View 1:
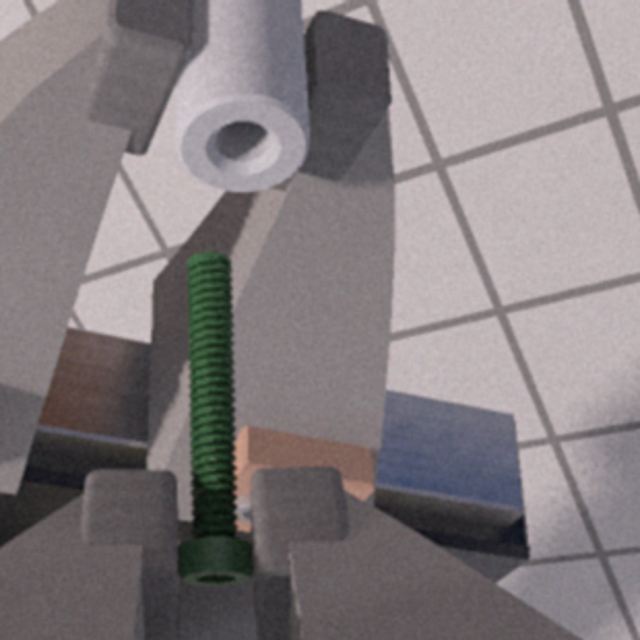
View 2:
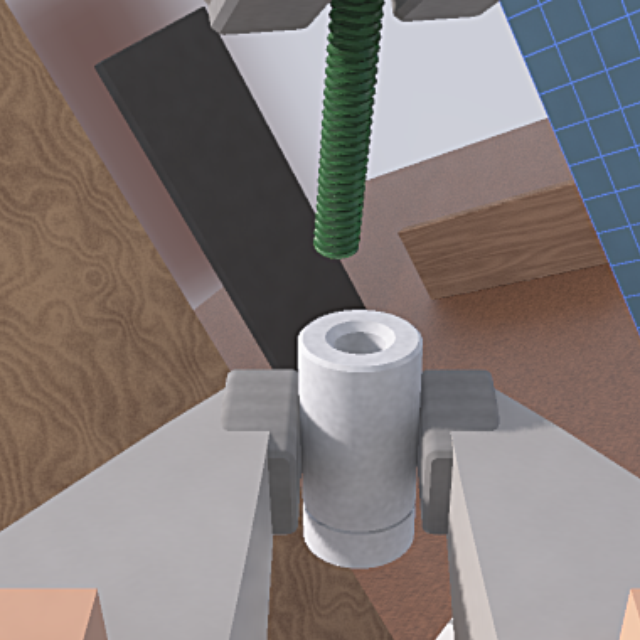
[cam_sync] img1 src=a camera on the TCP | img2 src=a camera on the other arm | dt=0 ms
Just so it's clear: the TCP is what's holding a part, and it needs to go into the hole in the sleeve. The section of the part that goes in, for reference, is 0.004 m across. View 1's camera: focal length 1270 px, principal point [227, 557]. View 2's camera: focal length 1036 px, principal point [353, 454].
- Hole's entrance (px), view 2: [360, 336]
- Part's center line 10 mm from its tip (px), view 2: [345, 140]
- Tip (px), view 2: [336, 246]
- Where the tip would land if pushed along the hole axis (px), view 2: [337, 353]
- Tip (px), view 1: [209, 261]
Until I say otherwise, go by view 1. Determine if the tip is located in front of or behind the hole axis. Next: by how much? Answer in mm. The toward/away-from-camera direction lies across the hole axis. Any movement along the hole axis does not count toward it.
2.3 mm behind
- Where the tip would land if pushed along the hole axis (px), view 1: [208, 167]
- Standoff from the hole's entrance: 10.5 mm
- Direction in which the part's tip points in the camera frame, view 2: [-0.08, 0.68, 0.73]
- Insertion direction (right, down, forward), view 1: [-0.01, -0.90, 0.44]
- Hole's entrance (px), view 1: [243, 148]
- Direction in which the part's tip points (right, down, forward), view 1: [-0.02, -0.97, 0.24]
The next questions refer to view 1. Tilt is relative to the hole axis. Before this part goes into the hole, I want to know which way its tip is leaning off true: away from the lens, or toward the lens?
Toward the lens
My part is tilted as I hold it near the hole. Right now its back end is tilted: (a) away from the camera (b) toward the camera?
a
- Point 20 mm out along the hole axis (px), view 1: [248, 335]
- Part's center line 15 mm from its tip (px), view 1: [212, 426]
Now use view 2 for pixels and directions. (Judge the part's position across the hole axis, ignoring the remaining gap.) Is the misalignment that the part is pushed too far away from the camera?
No
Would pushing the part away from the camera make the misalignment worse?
No
